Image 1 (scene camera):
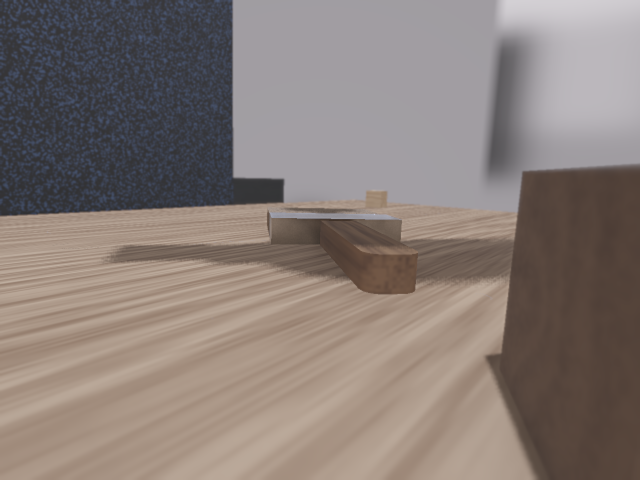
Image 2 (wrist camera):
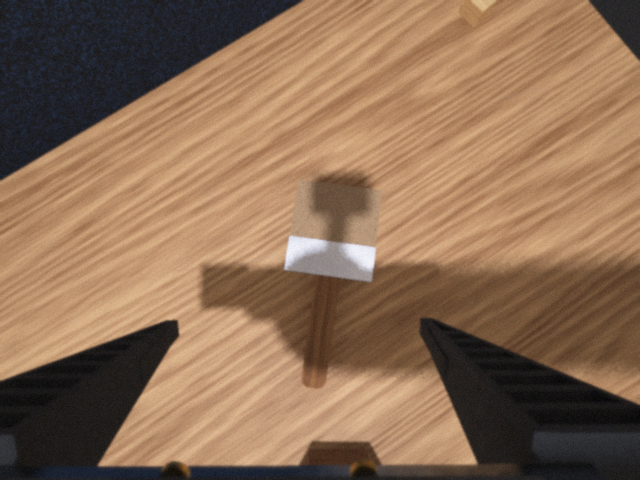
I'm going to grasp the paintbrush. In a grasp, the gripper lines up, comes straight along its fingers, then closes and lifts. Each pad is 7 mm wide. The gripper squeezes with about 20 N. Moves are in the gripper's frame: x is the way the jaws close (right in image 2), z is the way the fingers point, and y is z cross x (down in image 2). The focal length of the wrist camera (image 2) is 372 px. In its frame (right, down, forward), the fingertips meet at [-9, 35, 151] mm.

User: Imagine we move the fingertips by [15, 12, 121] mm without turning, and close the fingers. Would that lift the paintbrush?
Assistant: No.

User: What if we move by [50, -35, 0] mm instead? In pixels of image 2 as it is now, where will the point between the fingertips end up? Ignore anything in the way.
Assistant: [425, 242]

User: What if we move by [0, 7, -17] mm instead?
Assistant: [296, 366]
